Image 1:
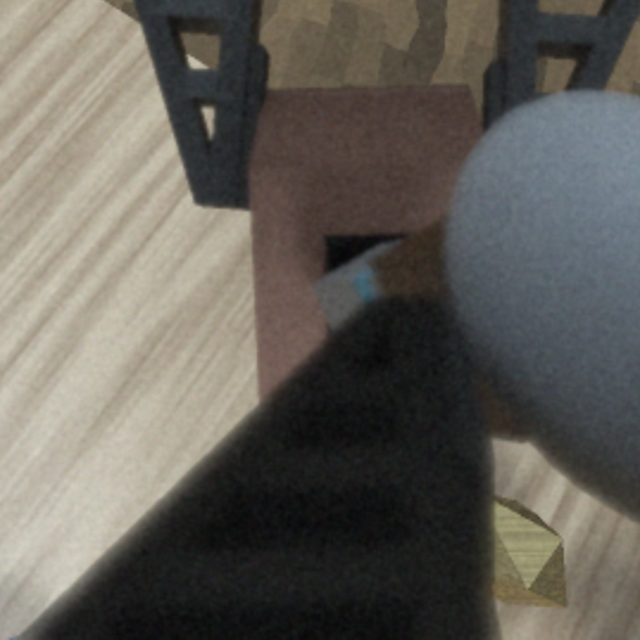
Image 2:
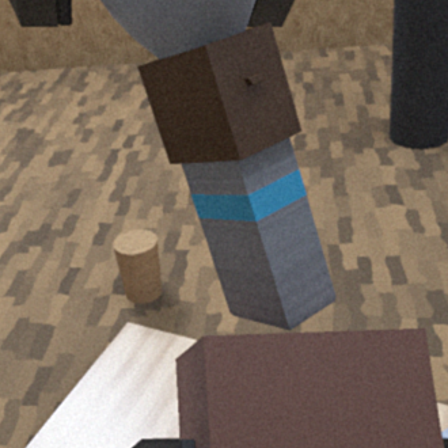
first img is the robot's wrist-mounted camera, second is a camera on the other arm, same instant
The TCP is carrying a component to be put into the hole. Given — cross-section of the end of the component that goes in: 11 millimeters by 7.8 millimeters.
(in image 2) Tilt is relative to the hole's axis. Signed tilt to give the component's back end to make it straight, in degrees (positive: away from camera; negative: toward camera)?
+32°
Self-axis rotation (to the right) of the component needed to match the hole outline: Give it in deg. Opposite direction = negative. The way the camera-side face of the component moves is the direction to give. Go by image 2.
-23
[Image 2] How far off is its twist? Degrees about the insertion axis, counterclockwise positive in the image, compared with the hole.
+23
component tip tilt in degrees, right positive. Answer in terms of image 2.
11
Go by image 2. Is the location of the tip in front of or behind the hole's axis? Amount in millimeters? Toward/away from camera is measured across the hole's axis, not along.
Behind, 0.3 mm
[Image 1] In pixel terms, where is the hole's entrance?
(374, 294)
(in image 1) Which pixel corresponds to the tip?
(371, 319)
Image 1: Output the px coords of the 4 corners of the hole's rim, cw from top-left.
(323, 235), (422, 232), (424, 353), (328, 355)
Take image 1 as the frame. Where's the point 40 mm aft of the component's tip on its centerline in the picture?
(573, 310)
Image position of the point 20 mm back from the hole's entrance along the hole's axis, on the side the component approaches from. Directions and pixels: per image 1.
(380, 412)
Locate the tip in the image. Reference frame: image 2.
(282, 309)
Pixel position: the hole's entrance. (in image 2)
(282, 345)
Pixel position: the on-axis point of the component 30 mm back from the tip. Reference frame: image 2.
(209, 72)
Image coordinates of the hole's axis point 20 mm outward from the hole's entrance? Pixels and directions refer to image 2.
(267, 188)
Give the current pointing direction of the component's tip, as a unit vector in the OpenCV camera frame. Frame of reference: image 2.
[0.32, 0.92, 0.21]
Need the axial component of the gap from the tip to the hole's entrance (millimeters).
4.4 mm
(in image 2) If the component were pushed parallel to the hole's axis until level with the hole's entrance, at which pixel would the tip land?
(286, 345)
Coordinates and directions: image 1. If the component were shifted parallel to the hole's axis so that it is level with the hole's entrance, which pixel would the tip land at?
(370, 296)
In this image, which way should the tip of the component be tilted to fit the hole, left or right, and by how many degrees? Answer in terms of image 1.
Right, 19 degrees
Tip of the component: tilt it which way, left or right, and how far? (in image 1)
19° to the right
